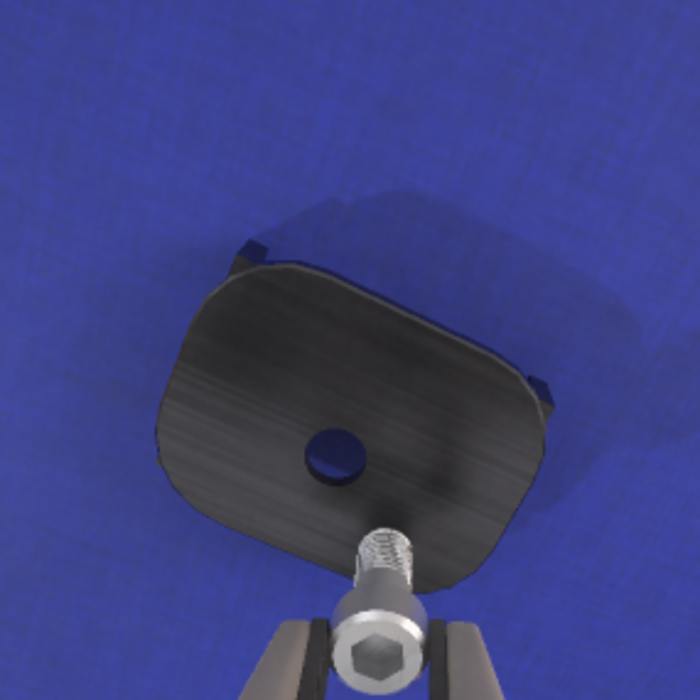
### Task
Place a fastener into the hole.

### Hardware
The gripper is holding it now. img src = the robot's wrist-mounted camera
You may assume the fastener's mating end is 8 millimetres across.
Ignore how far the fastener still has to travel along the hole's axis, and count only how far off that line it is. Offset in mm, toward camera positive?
-13.4 mm
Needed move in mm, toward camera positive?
13.4 mm
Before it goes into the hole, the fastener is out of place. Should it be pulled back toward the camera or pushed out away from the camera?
Pulled back
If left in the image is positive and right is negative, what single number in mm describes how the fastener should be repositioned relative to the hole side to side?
+9.0 mm
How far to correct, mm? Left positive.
9.0 mm
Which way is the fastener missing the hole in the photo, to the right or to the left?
It's missing it to the right.
